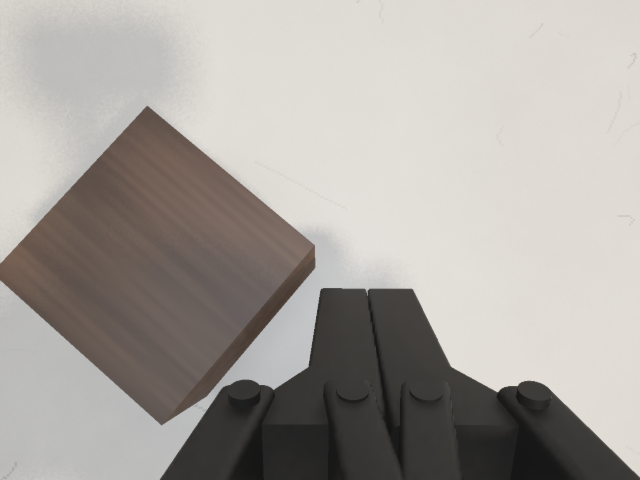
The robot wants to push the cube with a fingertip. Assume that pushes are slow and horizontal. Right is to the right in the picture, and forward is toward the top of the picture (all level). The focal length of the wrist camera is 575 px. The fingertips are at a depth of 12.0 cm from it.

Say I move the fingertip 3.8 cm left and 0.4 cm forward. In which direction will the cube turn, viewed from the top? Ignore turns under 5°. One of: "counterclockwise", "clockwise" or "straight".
clockwise

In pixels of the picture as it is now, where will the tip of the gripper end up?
(184, 318)
